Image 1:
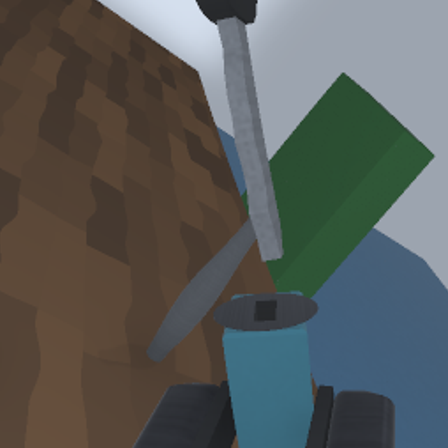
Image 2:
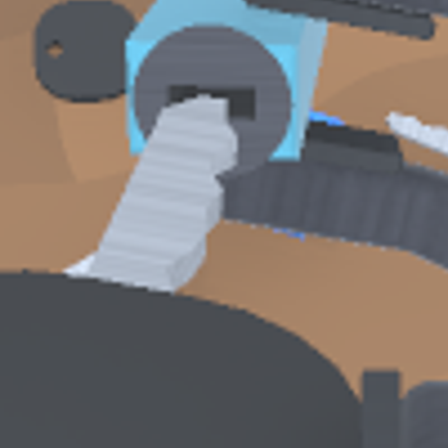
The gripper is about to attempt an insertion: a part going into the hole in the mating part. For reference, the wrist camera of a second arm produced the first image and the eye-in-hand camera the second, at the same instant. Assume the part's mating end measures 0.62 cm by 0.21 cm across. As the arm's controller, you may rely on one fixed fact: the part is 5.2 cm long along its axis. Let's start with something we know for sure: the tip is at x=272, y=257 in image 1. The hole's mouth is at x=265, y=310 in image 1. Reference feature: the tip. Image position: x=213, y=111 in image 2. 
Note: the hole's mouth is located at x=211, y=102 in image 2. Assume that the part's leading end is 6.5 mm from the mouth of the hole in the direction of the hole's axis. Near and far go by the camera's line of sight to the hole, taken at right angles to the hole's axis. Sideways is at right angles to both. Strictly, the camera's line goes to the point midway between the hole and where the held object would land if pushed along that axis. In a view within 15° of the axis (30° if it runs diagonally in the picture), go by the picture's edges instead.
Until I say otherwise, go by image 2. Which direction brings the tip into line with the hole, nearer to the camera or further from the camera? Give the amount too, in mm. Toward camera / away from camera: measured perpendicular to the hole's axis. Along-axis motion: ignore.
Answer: 1.6 mm further
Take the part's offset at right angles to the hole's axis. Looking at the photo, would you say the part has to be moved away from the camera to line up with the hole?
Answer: Yes
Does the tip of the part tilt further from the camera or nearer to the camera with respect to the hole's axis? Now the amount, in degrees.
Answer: 8° nearer
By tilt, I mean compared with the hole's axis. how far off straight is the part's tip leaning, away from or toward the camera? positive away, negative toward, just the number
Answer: -8°
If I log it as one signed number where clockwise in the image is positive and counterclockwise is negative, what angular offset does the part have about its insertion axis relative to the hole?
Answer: 8°
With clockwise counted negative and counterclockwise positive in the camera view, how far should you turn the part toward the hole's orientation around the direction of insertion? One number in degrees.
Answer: +8°
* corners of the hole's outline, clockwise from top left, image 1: x=255, y=301, x=276, y=300, x=276, y=320, x=253, y=322
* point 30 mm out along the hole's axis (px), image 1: x=250, y=41
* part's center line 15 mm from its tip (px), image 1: x=246, y=122
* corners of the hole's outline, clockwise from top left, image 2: x=168, y=85, x=255, y=87, x=255, y=119, x=168, y=117
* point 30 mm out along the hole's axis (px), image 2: x=143, y=258
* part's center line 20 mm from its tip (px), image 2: x=157, y=254
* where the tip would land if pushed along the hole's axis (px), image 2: x=224, y=85
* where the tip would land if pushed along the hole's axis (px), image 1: x=277, y=312
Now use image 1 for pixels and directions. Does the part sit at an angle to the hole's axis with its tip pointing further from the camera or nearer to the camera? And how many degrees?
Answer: 3° nearer
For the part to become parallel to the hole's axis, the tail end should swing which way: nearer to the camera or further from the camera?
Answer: nearer
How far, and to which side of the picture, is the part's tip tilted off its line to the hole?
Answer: 8° to the right
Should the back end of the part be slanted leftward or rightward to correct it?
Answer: It should be slanted rightward.
